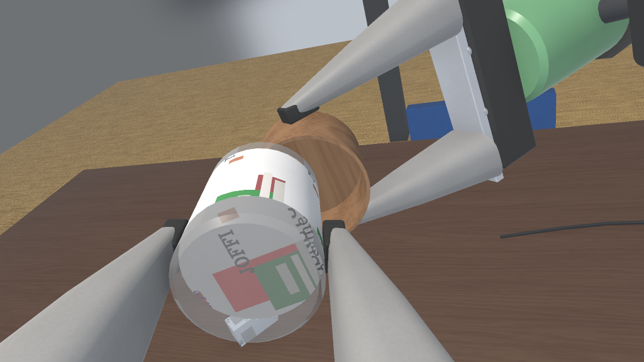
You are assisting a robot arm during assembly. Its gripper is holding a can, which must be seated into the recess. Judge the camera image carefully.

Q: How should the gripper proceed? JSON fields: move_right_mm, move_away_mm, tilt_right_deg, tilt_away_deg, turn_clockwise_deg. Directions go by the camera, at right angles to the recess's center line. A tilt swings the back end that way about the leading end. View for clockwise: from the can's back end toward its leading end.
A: {"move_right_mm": 18.8, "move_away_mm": 0.6, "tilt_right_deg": -1, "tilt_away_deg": 0, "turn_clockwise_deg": 0}

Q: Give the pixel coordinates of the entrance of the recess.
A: (309, 194)

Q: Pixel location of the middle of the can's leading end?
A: (264, 191)

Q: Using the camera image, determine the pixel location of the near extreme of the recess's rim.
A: (317, 139)

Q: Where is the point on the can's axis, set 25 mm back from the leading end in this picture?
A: (259, 220)

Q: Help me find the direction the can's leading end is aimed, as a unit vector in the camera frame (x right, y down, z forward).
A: [-0.04, -0.40, 0.92]

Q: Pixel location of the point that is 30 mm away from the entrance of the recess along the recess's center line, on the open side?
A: (308, 228)

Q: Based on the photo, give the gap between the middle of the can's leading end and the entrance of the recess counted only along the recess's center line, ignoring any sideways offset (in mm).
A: 4.9

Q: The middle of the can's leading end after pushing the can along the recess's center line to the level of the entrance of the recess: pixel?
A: (265, 187)
